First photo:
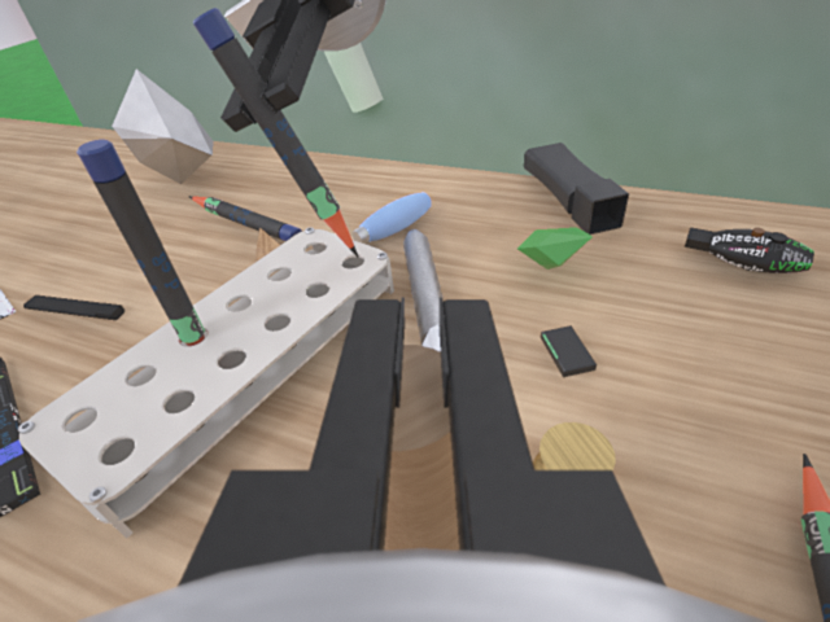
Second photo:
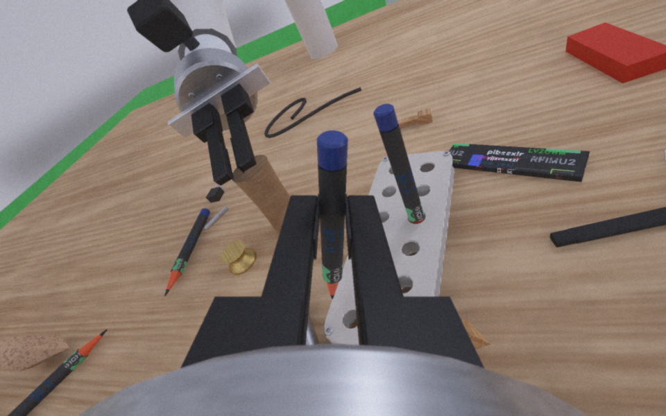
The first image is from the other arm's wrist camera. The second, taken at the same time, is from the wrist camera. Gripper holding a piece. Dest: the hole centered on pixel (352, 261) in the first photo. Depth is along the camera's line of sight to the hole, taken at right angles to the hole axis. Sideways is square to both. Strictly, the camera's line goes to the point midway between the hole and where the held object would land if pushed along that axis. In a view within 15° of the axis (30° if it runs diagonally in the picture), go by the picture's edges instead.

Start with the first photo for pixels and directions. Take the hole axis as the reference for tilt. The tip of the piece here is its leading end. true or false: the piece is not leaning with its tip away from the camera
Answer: true
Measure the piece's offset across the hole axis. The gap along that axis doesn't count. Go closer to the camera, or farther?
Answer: Farther.
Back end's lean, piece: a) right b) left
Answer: b
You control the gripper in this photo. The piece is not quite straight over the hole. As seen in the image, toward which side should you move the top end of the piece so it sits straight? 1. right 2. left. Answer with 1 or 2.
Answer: 1
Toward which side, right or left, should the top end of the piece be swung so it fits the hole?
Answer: right
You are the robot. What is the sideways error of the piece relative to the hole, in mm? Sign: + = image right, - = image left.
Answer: +3.3 mm
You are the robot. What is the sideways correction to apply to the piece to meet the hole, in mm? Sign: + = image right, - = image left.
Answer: -3.3 mm
